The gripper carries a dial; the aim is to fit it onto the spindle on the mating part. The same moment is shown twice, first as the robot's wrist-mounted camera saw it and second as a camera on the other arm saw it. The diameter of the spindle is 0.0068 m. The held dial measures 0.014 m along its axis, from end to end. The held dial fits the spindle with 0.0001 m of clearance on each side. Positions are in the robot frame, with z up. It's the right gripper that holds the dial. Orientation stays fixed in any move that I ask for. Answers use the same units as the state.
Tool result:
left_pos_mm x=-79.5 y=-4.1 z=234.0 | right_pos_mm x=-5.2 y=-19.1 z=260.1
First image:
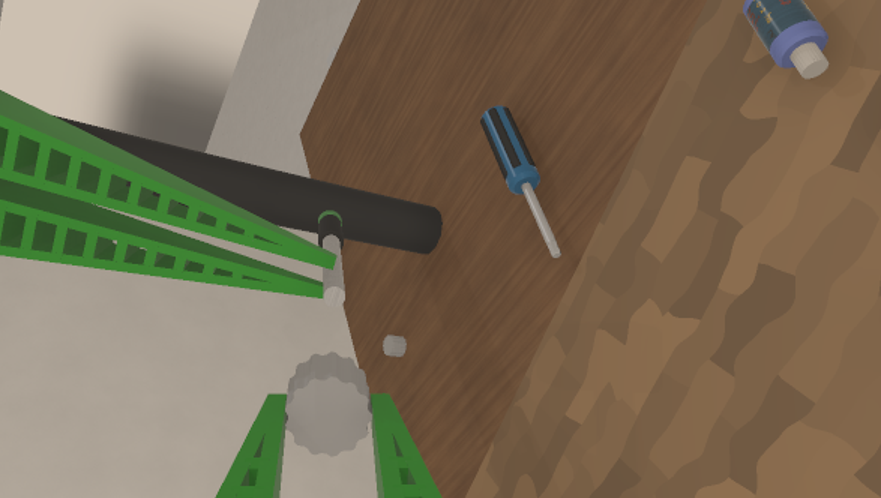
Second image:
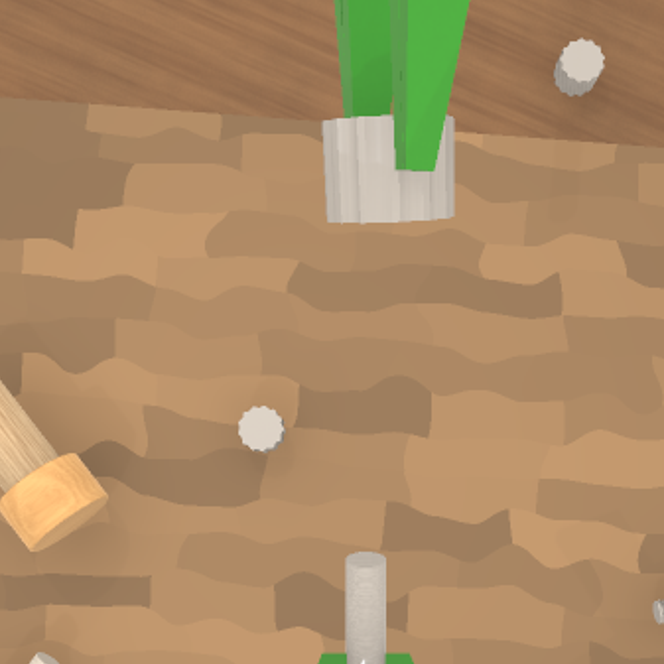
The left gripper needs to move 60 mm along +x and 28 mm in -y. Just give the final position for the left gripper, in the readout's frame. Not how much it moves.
x=-19.5 y=-32.1 z=234.0
